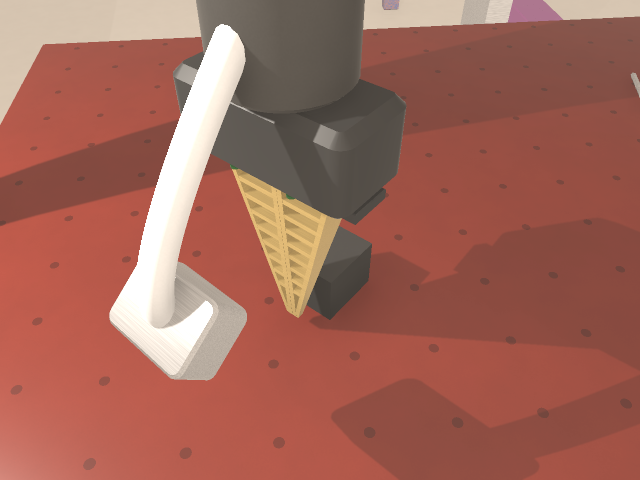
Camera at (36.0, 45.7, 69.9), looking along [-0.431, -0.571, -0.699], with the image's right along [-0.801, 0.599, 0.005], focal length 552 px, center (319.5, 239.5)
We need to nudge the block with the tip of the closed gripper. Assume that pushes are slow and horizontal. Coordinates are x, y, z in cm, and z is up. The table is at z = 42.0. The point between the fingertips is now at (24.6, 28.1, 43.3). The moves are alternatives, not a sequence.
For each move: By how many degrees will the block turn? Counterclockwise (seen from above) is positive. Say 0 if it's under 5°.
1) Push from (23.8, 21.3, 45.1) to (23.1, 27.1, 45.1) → 26
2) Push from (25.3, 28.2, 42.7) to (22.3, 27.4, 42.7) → 0
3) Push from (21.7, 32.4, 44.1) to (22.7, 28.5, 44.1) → -24
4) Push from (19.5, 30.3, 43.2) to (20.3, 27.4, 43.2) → 17
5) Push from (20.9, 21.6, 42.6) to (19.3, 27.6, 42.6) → -60
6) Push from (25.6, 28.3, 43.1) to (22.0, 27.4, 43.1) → 0
